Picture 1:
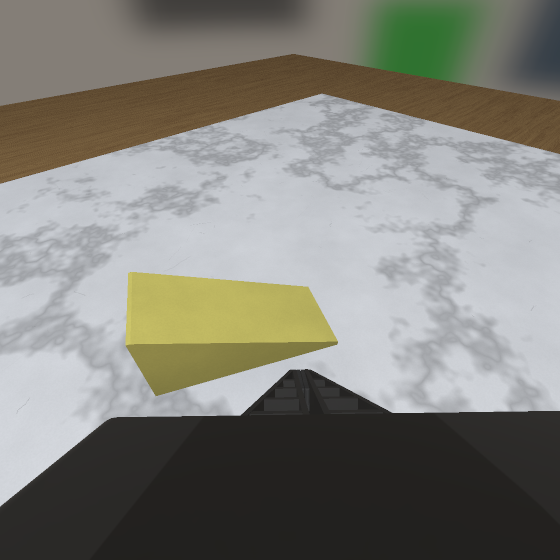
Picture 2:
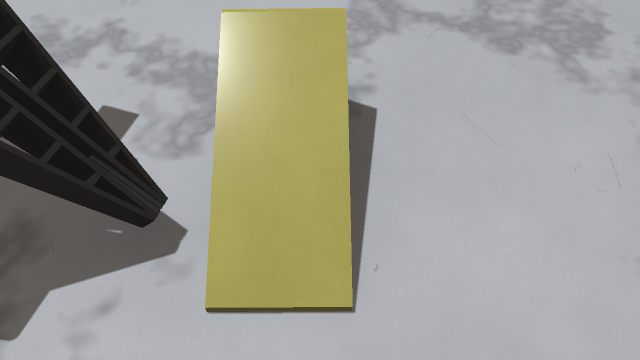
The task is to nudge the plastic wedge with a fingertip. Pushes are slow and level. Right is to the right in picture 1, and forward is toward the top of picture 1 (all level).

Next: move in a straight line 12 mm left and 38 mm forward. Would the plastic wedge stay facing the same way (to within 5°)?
No

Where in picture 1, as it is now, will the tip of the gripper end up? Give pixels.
[276, 319]

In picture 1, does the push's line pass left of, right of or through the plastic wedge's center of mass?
Right of it
